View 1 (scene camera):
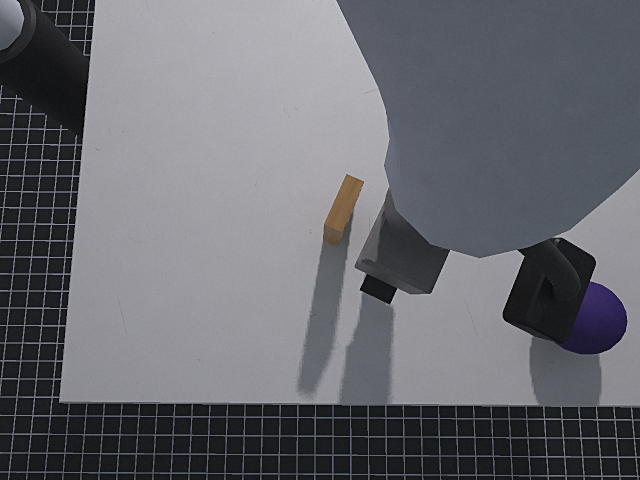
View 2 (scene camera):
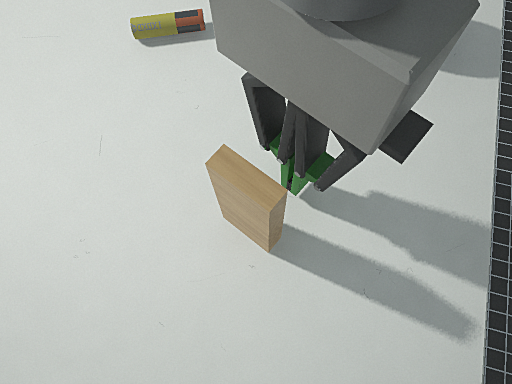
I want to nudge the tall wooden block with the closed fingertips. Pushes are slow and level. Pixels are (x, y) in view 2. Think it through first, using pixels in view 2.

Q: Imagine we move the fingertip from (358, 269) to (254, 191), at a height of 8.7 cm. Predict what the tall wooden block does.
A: Center of mass: (249, 206)
The push is 8.7 cm up, and the edge of the base is 2.2 cm past the center of mass.
Tipping takes table friction over about 0.3, and most tables have more.
Answer: It starts to tip over.
